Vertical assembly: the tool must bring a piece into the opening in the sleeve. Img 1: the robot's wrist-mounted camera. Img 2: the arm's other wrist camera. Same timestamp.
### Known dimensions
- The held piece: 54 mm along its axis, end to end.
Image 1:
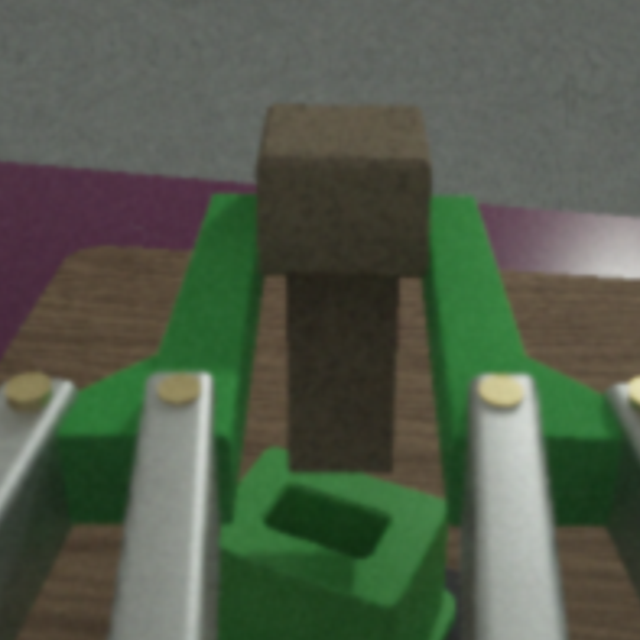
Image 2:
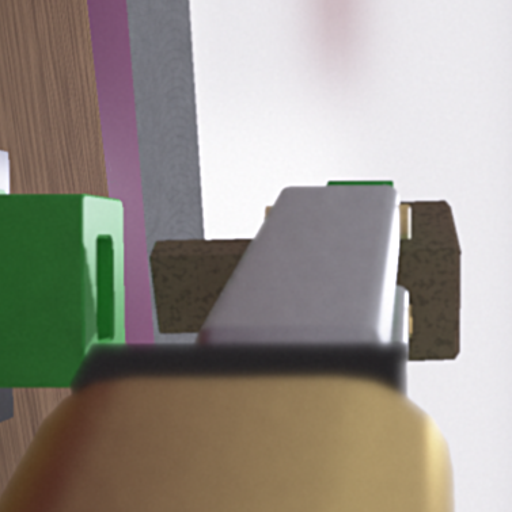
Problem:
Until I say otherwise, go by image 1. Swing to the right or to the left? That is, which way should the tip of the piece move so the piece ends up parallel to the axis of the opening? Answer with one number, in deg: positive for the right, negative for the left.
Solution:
0
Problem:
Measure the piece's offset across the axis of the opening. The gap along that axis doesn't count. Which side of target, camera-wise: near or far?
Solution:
Far.
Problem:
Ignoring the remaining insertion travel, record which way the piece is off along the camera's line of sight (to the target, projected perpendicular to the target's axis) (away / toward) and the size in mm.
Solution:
Away, 4.7 mm
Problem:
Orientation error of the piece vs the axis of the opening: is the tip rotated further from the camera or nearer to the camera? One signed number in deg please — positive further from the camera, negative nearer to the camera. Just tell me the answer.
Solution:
-4
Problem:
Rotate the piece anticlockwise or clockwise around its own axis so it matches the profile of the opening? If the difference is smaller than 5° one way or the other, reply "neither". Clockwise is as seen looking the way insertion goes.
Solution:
Clockwise
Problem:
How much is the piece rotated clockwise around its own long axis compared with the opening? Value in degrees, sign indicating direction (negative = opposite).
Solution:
-24
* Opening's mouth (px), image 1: (326, 519)
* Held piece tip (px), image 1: (340, 459)
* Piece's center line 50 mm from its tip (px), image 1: (344, 157)
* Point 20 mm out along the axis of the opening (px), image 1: (326, 416)
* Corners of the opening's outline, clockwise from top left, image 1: (288, 482), (392, 516), (367, 559), (259, 522)
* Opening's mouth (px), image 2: (105, 288)
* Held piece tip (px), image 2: (157, 287)
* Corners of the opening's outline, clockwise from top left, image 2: (96, 237), (112, 238), (114, 337), (98, 341)
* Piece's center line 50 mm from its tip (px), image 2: (433, 278)
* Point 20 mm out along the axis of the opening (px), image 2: (219, 288)
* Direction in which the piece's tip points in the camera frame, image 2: [-1.00, 0.03, -0.06]
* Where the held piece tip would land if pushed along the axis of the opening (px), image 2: (113, 287)
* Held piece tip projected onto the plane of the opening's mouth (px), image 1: (340, 498)
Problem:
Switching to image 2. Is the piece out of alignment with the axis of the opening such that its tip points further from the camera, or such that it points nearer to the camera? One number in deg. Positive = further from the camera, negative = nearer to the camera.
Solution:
-3
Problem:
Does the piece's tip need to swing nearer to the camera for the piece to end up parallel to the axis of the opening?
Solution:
No
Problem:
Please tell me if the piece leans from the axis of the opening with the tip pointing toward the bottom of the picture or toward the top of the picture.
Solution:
Down
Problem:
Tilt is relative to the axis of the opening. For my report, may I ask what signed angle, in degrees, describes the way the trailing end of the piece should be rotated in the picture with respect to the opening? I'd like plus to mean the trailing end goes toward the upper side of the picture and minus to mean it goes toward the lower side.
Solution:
-2°
